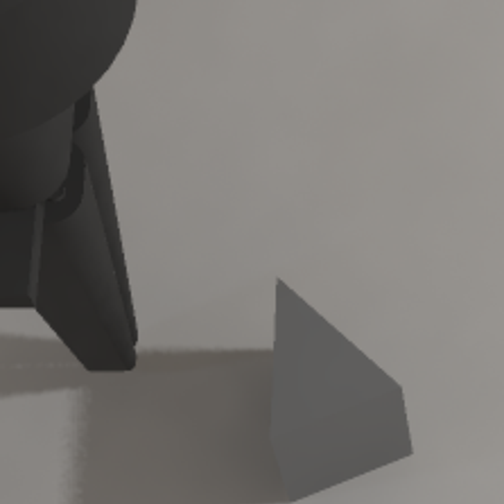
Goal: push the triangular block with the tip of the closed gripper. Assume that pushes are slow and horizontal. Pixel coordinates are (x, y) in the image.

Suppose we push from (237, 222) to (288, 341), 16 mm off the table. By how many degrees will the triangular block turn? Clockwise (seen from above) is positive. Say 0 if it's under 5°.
0
